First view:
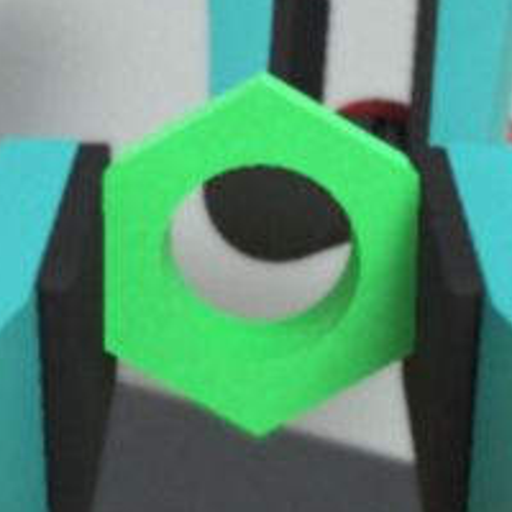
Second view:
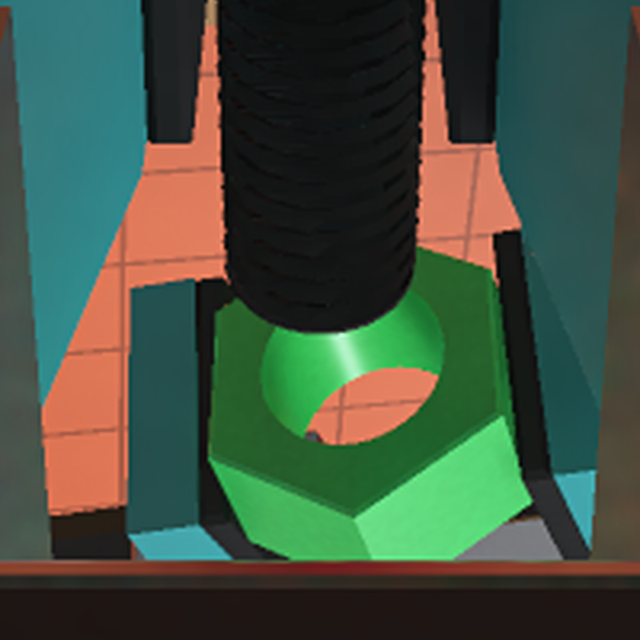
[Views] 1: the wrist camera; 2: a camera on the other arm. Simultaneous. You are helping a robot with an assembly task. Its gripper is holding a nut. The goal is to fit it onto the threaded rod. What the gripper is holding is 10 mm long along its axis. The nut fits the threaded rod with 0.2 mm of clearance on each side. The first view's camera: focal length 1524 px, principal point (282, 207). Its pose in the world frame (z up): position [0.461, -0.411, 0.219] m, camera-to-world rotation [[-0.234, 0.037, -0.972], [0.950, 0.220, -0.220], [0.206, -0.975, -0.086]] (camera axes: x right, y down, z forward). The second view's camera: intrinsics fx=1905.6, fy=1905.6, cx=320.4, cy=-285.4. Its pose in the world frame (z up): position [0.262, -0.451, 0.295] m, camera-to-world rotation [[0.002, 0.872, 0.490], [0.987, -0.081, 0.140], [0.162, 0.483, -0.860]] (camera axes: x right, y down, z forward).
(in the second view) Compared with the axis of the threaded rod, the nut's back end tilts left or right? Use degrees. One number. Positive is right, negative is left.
14

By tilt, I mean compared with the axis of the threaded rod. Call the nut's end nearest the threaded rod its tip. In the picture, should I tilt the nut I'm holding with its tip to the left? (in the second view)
No

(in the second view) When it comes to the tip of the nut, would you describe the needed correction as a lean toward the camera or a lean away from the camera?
Away

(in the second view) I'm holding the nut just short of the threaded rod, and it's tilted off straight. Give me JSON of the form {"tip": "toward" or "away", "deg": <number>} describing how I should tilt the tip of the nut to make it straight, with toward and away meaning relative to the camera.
{"tip": "away", "deg": 6}

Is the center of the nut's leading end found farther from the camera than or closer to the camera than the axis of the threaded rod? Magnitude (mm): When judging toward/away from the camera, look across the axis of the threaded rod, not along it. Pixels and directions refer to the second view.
3 mm farther
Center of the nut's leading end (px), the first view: (260, 233)
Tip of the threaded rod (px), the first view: (273, 188)
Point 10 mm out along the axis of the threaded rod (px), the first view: (238, 193)
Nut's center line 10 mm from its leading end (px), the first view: (260, 262)
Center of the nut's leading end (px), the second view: (351, 358)
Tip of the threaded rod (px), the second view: (320, 265)
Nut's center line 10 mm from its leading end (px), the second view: (387, 444)
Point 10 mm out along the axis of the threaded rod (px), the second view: (320, 377)
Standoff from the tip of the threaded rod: 11 mm
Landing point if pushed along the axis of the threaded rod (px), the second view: (353, 234)
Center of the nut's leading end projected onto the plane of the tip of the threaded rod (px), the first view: (298, 223)
